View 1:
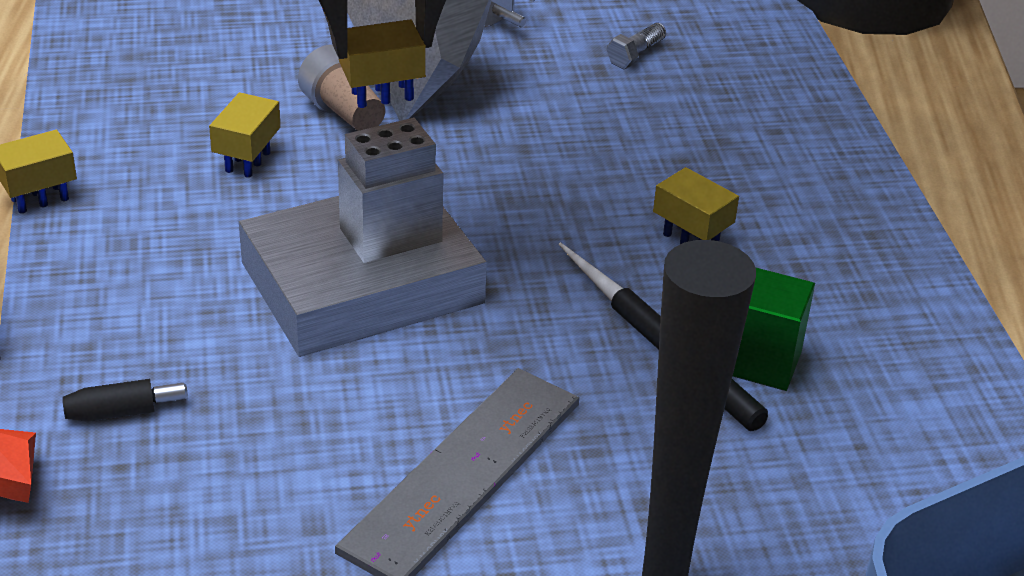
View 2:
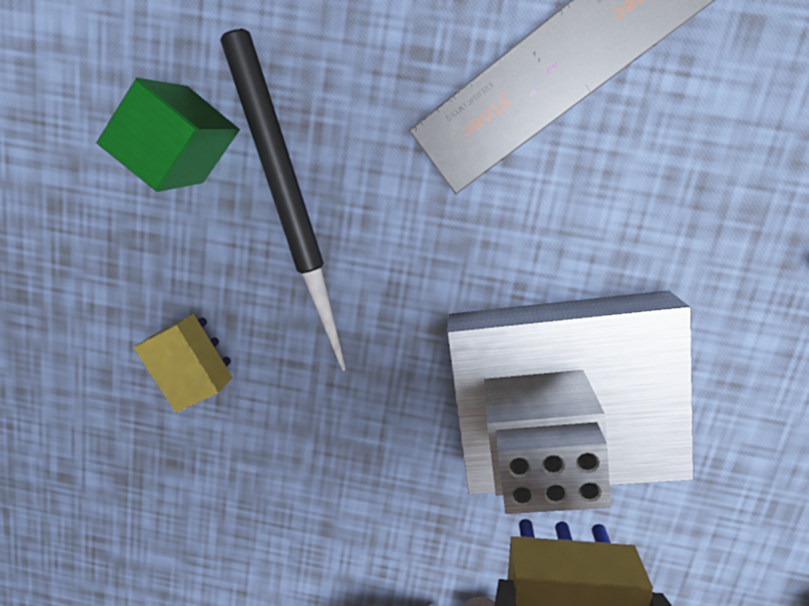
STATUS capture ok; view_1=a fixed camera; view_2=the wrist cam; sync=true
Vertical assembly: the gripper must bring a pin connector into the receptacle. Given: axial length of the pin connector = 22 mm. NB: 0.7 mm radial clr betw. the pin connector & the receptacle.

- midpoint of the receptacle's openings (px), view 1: [390, 139]
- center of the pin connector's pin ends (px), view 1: [382, 95]
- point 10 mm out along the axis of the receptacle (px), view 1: [390, 113]
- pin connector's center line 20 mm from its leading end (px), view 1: [381, 43]
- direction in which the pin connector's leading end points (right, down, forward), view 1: [-0.03, 0.77, 0.63]
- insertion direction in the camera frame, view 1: [-0.04, 0.78, 0.63]
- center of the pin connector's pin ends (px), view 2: [560, 542]
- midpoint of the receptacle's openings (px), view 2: [554, 479]
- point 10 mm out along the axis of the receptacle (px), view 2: [560, 504]
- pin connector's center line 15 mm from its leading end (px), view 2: [572, 591]
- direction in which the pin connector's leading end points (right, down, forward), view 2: [0.09, -0.27, 0.96]
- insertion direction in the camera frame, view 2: [0.10, -0.27, 0.96]
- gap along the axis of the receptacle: 11.9 mm
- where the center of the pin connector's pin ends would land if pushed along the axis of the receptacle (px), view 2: [552, 510]
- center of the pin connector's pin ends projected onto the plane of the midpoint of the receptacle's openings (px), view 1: [383, 125]
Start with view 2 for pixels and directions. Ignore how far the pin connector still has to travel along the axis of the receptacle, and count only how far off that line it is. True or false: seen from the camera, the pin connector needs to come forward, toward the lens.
True
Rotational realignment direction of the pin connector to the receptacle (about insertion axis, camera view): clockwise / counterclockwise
counterclockwise
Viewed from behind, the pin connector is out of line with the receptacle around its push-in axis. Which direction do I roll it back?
Counterclockwise
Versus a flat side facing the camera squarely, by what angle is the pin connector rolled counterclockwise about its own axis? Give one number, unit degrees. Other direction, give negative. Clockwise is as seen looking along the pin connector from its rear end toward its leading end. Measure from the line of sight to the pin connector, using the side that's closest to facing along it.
-16.7
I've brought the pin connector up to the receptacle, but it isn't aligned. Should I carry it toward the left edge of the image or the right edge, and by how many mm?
The right edge, 2.1 mm
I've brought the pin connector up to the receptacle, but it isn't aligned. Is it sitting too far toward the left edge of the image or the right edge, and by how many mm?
The left edge, 2.1 mm
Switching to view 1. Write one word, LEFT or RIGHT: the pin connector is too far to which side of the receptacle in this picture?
LEFT
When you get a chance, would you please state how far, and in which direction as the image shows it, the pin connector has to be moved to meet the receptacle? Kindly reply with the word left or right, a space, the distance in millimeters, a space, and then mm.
right 2.3 mm
